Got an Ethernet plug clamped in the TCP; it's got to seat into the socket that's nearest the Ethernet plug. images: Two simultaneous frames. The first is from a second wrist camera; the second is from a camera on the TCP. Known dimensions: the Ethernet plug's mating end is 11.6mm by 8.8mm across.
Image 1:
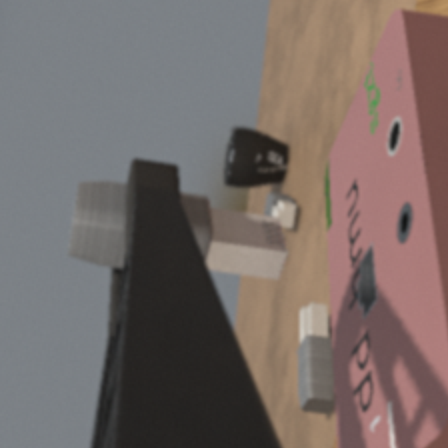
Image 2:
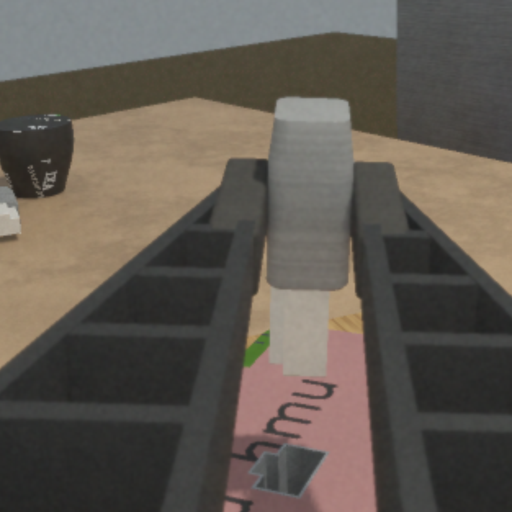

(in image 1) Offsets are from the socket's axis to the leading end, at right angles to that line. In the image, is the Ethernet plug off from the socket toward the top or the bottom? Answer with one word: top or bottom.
top
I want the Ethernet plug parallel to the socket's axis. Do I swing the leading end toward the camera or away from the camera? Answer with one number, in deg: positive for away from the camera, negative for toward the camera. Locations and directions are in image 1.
-5
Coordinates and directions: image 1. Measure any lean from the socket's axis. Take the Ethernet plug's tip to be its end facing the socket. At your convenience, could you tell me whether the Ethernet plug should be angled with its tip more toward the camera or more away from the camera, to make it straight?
Toward
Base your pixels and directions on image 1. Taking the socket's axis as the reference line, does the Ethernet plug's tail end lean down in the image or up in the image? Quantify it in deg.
1° up
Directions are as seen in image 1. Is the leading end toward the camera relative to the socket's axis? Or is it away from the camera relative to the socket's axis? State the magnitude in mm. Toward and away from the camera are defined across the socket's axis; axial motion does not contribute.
1.3 mm away
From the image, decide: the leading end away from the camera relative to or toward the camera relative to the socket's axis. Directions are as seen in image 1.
away
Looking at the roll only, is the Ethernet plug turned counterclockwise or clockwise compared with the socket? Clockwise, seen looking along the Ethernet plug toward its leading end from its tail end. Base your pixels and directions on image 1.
counterclockwise
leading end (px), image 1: (279, 248)
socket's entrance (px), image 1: (368, 280)
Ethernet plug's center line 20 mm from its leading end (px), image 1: (179, 233)
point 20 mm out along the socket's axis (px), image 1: (266, 267)
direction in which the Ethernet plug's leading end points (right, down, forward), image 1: [0.98, 0.15, 0.10]
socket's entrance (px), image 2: (291, 469)
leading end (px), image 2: (304, 357)
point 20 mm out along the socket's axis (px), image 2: (287, 353)
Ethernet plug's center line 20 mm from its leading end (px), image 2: (308, 240)
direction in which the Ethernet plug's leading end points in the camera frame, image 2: [-0.03, 0.96, 0.29]
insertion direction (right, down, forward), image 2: [0.02, 0.97, 0.23]
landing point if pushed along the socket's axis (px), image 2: (307, 457)
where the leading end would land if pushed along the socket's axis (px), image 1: (368, 260)
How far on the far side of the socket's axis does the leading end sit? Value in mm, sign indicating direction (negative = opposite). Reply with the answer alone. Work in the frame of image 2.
+3.3
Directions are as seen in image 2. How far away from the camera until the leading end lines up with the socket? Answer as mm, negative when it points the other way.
-3.3
